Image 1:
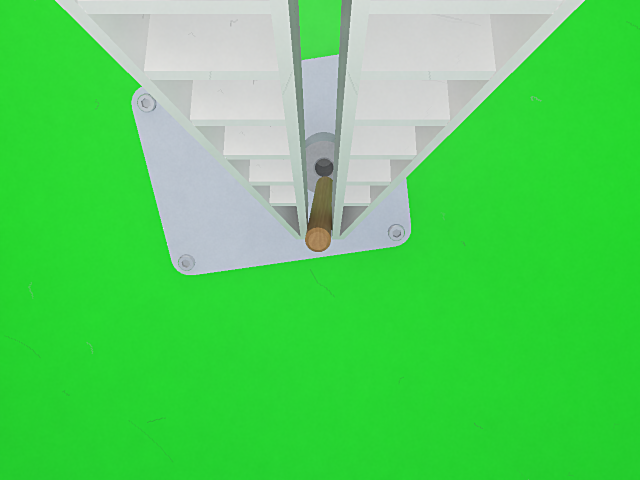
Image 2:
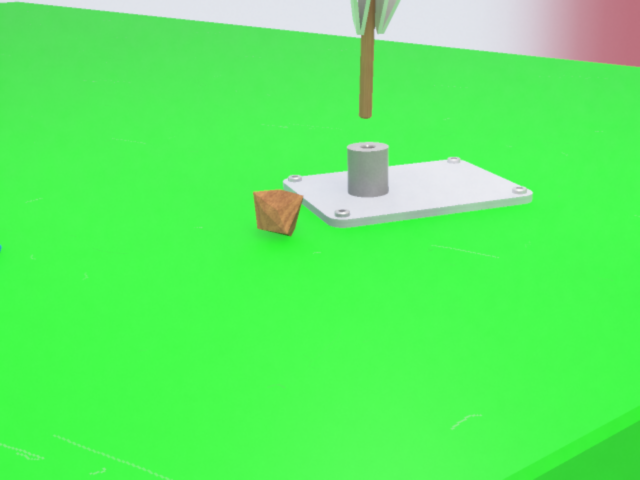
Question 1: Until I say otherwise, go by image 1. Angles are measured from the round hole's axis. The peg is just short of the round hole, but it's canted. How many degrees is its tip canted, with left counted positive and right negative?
-2°
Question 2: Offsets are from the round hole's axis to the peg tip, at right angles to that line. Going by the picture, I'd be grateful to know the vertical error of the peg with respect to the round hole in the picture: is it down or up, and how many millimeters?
Down, 2.6 mm
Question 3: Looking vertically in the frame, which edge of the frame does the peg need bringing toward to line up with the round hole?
The top edge
